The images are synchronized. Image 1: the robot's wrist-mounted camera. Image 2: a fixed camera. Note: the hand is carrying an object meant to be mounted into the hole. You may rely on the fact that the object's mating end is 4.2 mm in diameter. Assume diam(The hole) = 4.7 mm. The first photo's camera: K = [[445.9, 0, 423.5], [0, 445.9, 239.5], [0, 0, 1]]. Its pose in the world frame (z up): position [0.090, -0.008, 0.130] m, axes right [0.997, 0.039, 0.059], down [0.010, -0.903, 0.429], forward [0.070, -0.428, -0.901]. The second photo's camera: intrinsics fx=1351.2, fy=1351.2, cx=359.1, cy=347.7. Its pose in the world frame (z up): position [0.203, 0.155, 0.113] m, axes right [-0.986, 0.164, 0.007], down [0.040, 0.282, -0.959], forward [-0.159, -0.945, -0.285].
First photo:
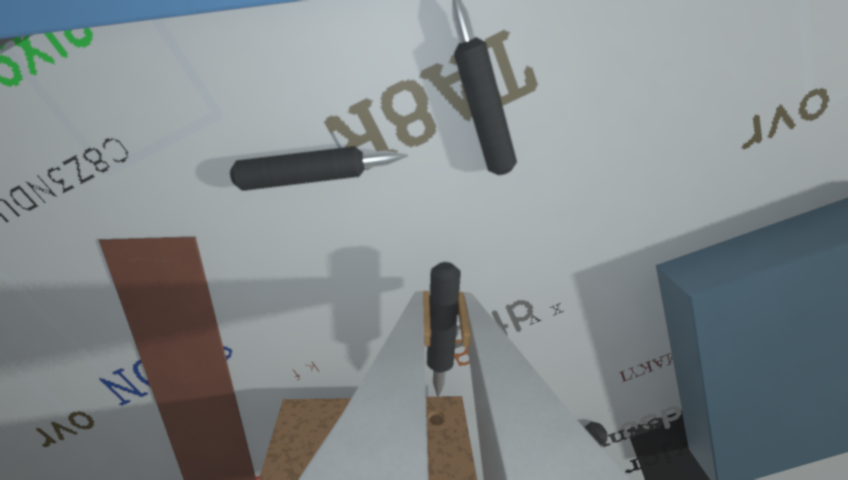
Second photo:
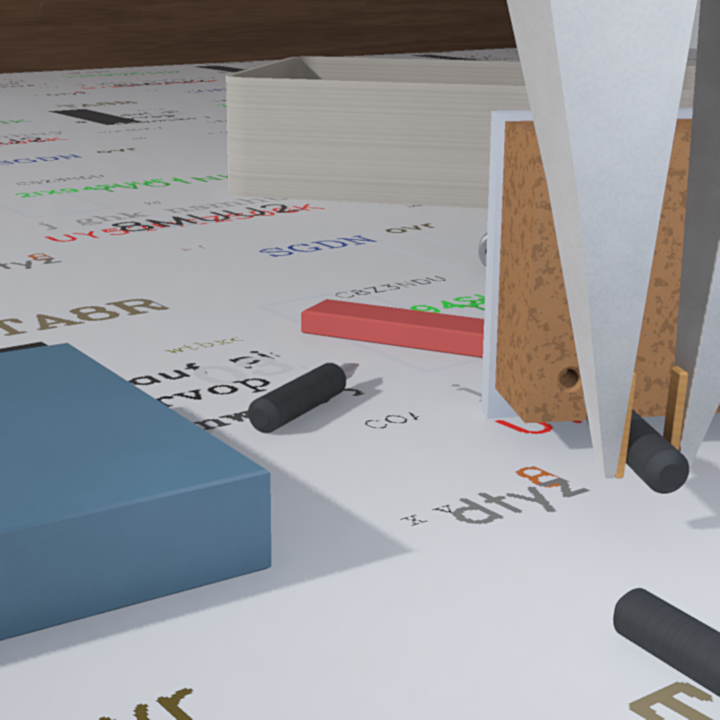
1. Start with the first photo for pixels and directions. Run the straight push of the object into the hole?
Yes. It's lined up and straight, so push it straight in.
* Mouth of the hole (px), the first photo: [436, 418]
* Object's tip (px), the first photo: [437, 396]
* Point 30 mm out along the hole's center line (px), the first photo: [440, 349]
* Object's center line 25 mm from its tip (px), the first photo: [441, 336]
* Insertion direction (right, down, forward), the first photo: [-0.03, 0.90, 0.43]
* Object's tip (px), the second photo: [584, 392]
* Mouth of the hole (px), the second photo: [570, 379]
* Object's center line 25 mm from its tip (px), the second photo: [623, 430]
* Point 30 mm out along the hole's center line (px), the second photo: [615, 422]
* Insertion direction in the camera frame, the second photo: [-0.17, -0.28, 0.94]
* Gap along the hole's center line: 10.0 mm
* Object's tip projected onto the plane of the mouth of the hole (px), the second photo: [570, 379]
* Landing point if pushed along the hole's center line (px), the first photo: [436, 418]
